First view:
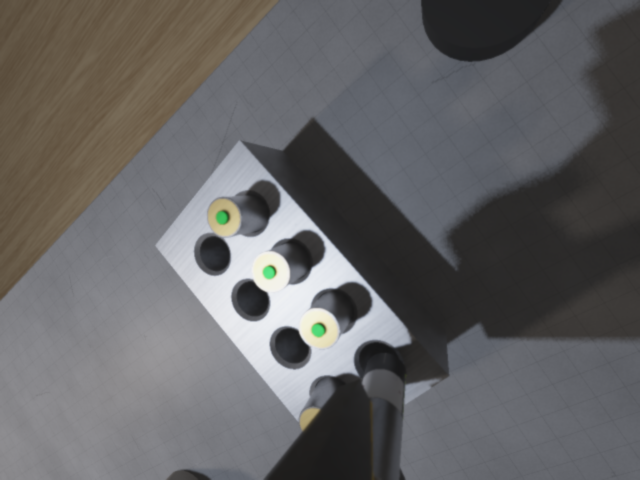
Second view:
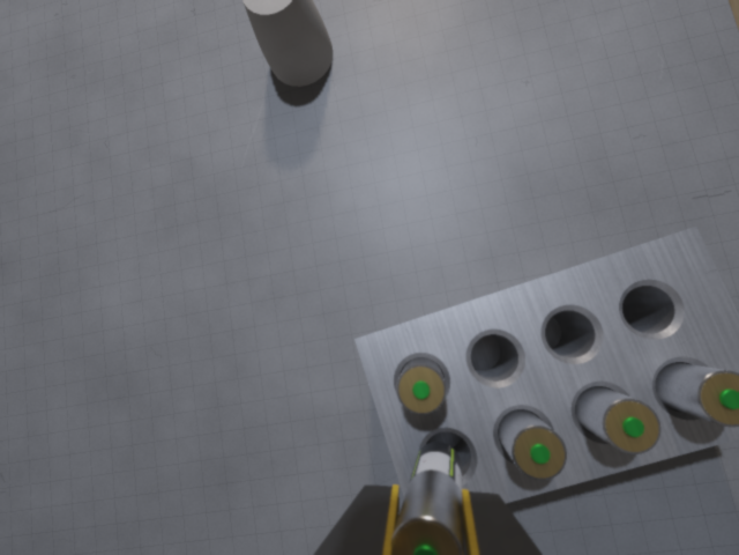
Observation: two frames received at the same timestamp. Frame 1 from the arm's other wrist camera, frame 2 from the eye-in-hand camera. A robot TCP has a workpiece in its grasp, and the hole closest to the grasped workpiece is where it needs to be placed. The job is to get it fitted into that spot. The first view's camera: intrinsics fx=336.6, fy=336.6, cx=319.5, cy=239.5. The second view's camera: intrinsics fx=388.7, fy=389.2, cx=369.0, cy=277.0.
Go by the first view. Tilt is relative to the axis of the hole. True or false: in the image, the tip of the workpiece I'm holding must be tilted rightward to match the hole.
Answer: True
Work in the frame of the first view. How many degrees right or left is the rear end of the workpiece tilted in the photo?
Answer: 3° right.
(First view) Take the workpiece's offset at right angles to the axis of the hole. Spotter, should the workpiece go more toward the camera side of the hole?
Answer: Yes
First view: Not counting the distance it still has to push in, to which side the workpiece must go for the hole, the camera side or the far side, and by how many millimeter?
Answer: To the camera side, 0.9 mm.
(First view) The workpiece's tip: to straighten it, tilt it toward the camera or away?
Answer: Away, by 3°.
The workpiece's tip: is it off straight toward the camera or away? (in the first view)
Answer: Toward, by 3°.
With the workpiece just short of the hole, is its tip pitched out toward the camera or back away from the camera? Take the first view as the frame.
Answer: Out toward the camera
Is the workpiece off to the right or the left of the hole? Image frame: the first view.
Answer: It's off to the right.
